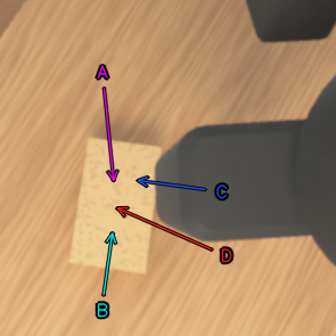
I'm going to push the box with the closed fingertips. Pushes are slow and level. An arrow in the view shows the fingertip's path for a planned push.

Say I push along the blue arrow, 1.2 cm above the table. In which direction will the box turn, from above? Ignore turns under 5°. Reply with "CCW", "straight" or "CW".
CCW
